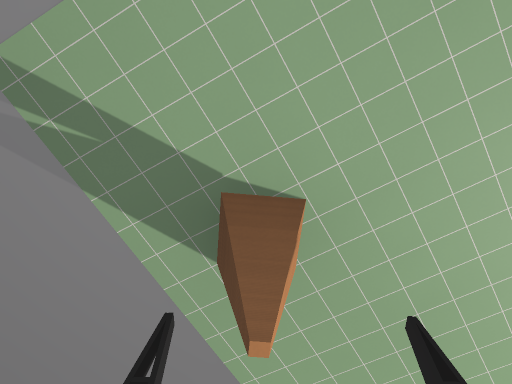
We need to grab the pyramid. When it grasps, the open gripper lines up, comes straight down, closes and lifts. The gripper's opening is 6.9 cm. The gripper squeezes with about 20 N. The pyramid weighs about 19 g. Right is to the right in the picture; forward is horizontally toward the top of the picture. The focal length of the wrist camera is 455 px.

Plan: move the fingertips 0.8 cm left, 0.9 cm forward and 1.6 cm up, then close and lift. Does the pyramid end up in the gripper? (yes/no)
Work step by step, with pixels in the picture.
Open fingertips: [129, 332] and [397, 336]
Their height above the table: 5.4 cm
Way in: clear.
The fingers overlap it by 0.3 cm from their tips.
Width at the pads: 0.6 cm
Once gripped, the pads press on it about 10° from head-on.
Weight: about 19 g
Center of mass: [259, 259], 0.2 cm horizontally from the middle of where it's gripped
The pads can hold that.
Answer: yes

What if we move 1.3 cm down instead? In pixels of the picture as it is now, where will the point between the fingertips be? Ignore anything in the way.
[287, 292]
